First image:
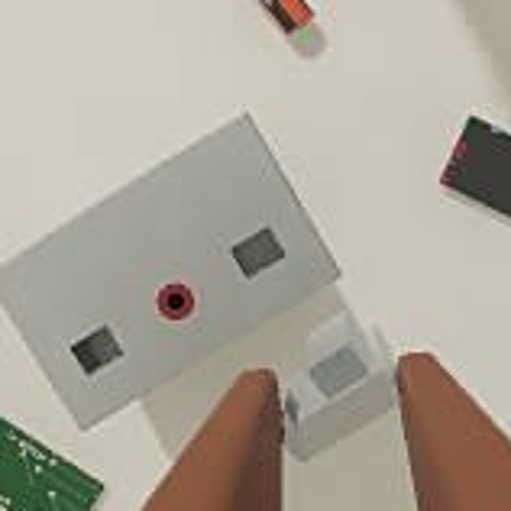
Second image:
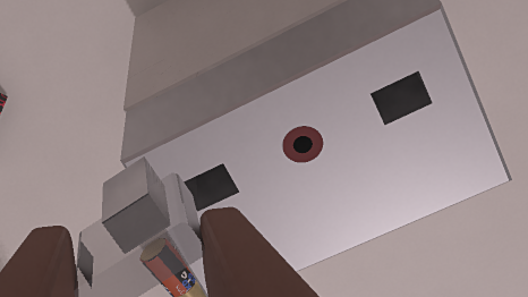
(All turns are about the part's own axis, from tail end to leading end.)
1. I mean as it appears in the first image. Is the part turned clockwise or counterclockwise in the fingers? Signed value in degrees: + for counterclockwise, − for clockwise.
+28
